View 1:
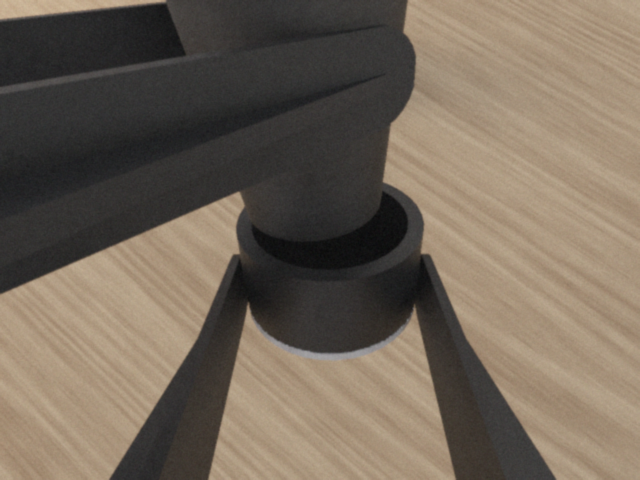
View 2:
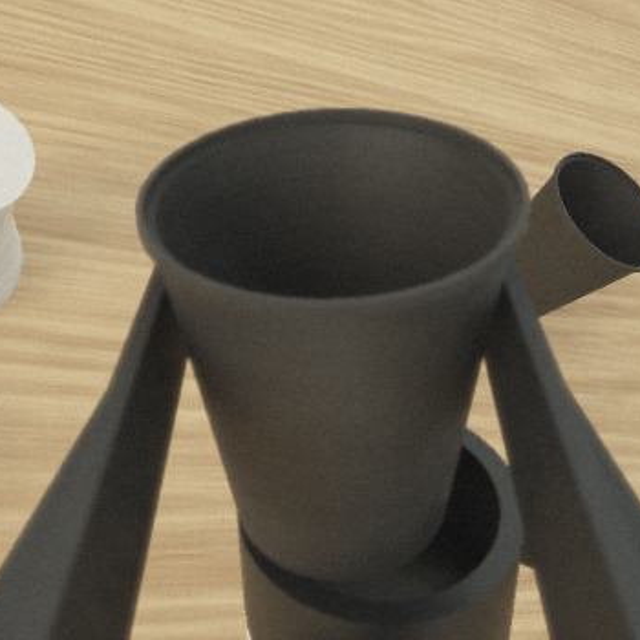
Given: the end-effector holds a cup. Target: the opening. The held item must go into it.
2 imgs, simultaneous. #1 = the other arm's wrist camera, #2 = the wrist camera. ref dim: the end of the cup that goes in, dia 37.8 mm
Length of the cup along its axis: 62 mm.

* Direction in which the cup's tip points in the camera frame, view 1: [0.09, 0.79, 0.61]
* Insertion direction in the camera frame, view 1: [0.03, 0.80, 0.60]
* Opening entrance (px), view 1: (329, 218)
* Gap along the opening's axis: 2.8 mm

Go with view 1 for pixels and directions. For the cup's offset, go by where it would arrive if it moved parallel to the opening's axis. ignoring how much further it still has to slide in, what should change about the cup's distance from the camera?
make it closer
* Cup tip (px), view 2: (341, 487)
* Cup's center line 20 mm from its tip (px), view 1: (306, 135)
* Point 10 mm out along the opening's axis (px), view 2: (380, 455)
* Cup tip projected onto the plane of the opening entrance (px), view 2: (341, 499)
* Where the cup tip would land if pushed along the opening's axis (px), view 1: (314, 208)
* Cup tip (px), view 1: (313, 200)
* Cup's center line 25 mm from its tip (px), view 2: (337, 382)

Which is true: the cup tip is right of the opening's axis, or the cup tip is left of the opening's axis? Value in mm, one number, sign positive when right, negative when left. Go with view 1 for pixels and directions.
-4.3

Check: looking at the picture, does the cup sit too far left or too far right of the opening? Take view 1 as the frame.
Too far left

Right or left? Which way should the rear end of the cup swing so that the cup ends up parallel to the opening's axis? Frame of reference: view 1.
Right

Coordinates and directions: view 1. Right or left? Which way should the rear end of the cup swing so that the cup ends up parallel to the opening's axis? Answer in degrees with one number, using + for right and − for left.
3
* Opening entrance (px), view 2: (379, 497)
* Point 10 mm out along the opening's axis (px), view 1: (328, 187)

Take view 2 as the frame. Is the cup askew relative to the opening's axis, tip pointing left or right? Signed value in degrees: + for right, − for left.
1

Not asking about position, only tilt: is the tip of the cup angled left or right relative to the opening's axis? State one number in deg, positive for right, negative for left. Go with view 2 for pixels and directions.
1
